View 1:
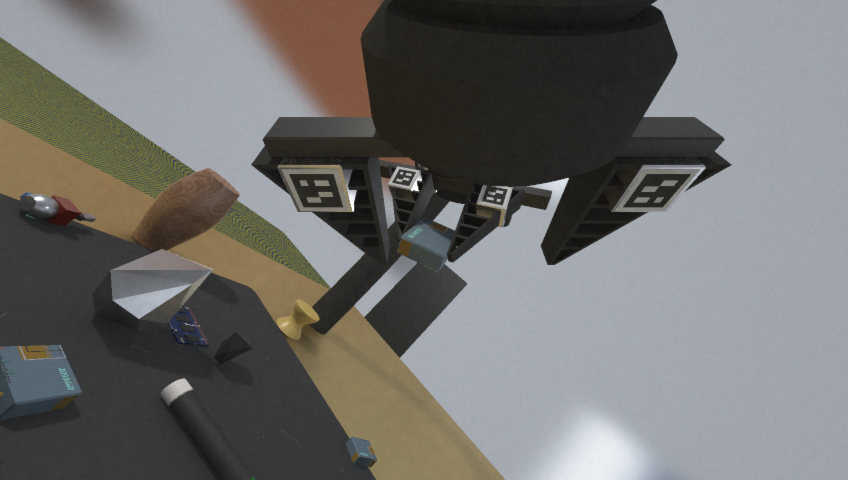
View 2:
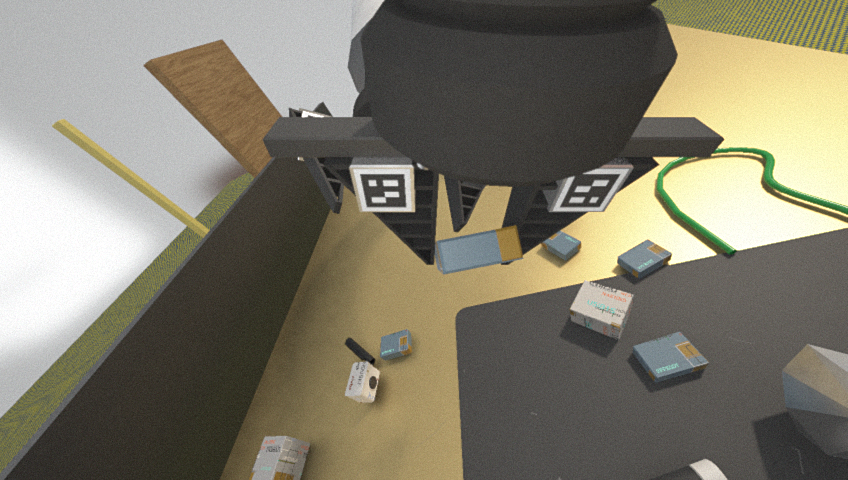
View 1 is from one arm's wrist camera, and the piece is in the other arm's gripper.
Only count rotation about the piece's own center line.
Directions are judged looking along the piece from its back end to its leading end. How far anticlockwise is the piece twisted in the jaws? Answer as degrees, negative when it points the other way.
11
